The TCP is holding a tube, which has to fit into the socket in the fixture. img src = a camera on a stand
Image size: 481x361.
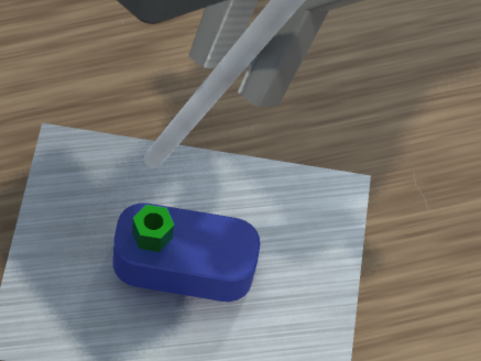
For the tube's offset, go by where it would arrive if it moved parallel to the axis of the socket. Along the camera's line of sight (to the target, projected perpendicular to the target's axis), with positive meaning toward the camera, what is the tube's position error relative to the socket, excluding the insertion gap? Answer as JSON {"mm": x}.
{"mm": 1.0}
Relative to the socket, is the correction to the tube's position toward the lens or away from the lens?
Away from the lens
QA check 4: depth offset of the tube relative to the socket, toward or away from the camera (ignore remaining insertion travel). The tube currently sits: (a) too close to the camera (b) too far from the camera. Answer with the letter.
a
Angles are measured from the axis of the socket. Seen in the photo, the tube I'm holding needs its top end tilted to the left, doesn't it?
Yes
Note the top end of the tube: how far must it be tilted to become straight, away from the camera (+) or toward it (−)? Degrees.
12°
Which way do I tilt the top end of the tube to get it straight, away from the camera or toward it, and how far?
Away from the camera, 12 degrees
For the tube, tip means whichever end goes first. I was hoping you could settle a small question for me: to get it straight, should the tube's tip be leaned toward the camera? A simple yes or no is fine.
Yes
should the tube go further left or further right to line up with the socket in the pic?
further right
